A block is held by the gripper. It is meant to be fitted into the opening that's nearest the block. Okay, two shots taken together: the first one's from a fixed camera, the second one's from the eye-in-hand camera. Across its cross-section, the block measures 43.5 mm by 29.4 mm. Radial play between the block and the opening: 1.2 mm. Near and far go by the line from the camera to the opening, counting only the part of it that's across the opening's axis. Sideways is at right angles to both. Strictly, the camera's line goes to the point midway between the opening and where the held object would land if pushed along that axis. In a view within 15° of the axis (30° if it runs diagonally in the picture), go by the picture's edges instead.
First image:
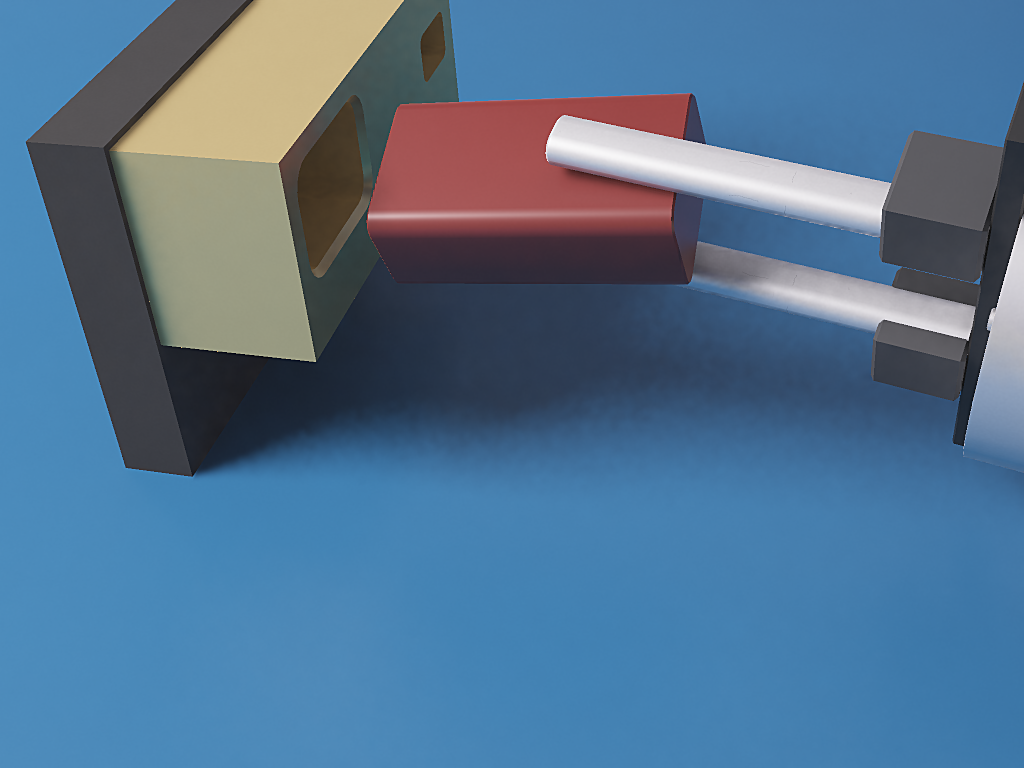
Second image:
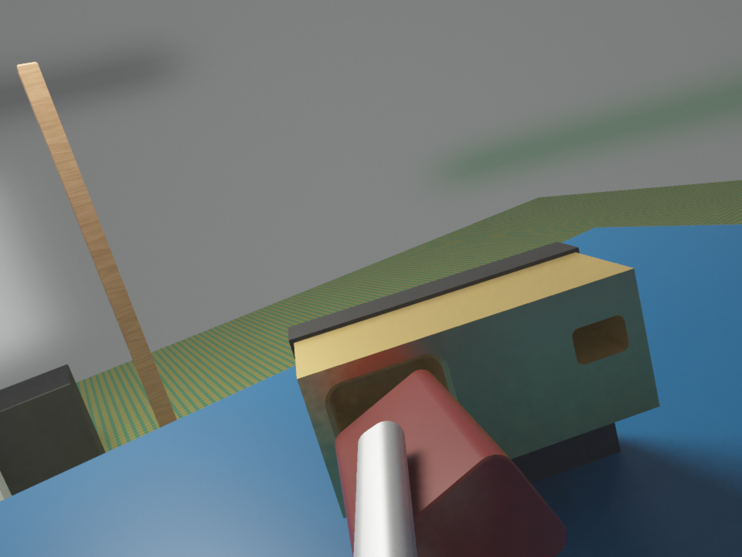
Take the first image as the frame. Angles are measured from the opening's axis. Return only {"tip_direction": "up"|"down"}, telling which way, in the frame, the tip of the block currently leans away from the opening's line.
{"tip_direction": "down"}

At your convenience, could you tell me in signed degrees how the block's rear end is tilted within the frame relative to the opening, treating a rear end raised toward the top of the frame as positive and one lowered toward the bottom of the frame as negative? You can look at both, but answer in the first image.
+5°

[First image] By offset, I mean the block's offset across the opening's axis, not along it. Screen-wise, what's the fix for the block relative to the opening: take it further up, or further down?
Take it further up on the screen.

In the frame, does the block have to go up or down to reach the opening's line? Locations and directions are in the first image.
It has to go up in the frame.

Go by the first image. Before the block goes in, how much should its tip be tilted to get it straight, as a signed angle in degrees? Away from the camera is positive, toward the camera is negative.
-3°

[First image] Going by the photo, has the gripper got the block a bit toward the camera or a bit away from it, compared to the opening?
A bit toward the camera, 0.6 mm.

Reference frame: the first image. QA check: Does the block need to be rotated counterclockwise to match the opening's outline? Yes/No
No

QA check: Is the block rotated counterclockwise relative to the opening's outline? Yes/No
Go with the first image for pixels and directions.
Yes

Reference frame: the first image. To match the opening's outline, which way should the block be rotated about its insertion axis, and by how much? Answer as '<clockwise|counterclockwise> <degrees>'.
clockwise 22
